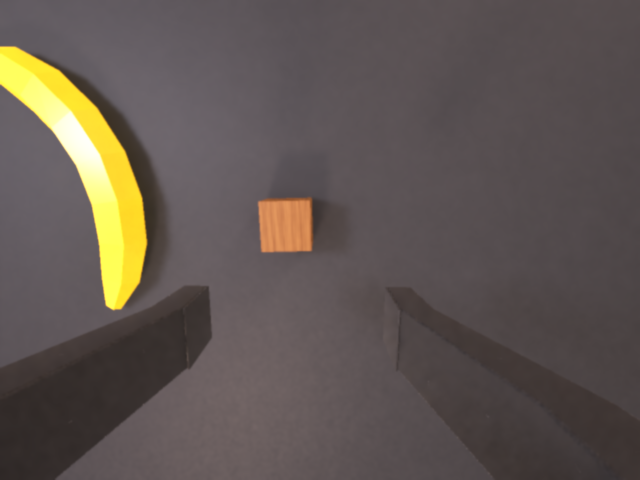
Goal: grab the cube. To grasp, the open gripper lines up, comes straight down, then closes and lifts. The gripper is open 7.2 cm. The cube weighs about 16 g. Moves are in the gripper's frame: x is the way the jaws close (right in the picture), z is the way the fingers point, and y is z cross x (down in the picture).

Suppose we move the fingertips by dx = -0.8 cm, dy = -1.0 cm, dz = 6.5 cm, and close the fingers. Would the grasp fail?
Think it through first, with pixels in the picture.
Open fingertips: [234, 252] and [352, 253]
Their height above the table: 2.4 cm
Way in: clear.
The fingers overlap it by 0.6 cm from their tips.
Width at the pads: 3.0 cm
Once gripped, the pads press on it head-on.
Weight: about 16 g
Center of mass: [288, 223], 1.2 cm horizontally from the middle of where it's gripped
The pads can hold that.
Answer: No

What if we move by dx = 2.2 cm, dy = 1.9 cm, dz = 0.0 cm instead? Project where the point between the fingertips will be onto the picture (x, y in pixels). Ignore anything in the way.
[348, 355]

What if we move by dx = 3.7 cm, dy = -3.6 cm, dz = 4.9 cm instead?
[371, 214]

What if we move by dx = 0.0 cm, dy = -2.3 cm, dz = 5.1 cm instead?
[304, 237]

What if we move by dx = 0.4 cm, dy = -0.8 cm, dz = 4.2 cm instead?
[311, 266]
